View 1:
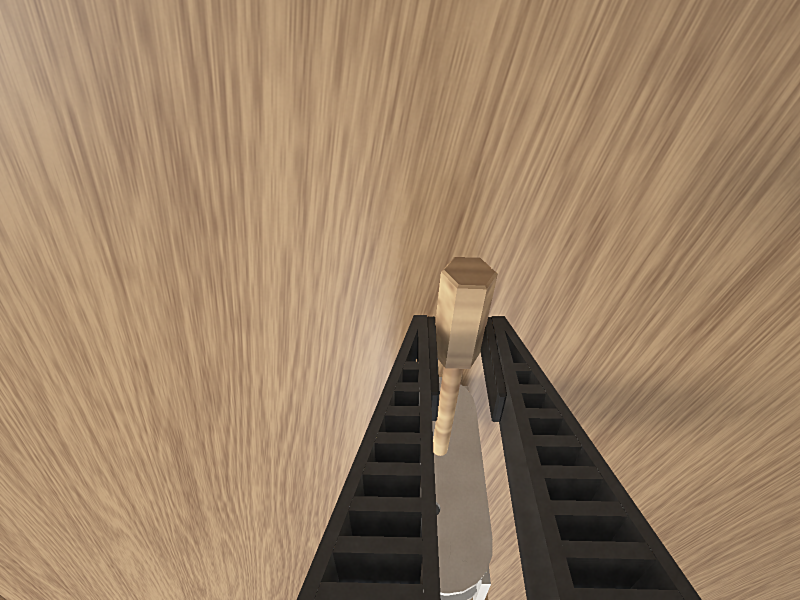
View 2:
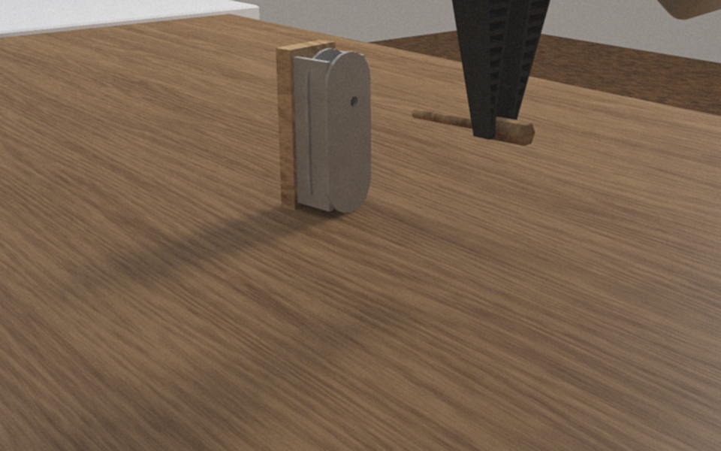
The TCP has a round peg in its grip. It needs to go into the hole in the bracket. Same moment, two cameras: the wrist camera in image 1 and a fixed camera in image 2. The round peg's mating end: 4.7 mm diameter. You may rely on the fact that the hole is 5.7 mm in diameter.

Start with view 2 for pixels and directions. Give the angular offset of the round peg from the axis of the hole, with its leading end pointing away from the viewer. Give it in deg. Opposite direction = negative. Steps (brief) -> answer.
If it were straight, the round peg would be seen about 52° from end-on
It's seen about 51° from end-on
Its rear end leans 52 - 51 = 1° toward the viewer, so its leading end points away from the viewer
=> 1

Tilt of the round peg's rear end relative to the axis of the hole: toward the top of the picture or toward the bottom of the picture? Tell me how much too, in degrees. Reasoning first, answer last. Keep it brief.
Leading end at (414,113)
50 mm back along its center line: (496,128)
If it were straight, that would be at (498,129)
The difference has a component of 0.3 px toward the top of the picture
At about 2.18 px/mm, that's 0.3 / 2.18 = 0.1 mm
Its rear end leans asin(0.1 / 50) = 0° that way
=> 0 deg
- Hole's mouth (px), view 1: (432,508)
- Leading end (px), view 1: (439,448)
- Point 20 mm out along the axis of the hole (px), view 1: (435,481)
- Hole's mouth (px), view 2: (354,101)
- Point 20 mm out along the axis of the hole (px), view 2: (383,107)
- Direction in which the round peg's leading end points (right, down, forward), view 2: [-0.73, -0.21, 0.65]
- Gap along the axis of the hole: 40.4 mm
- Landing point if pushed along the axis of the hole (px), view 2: (353,101)
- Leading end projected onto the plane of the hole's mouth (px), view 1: (433,508)
